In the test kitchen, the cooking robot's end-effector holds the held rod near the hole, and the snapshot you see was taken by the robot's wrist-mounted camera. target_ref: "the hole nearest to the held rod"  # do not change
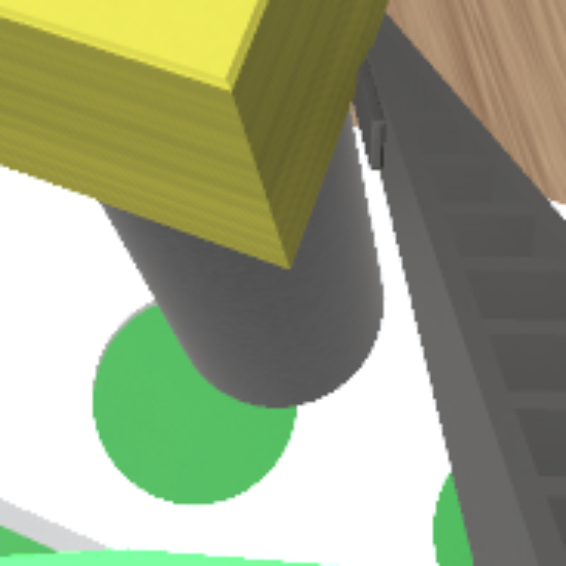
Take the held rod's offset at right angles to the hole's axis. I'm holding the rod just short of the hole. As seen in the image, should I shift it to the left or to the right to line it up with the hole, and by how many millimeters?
To the left, 11.1 mm

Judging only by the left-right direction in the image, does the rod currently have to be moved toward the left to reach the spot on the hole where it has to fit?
Yes

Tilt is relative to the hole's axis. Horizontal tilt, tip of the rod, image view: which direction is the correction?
Left

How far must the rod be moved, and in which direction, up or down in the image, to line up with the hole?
1.1 mm down

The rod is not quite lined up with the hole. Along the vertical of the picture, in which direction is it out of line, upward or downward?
Upward

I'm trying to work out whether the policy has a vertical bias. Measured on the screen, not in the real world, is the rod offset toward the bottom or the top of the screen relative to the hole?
Top
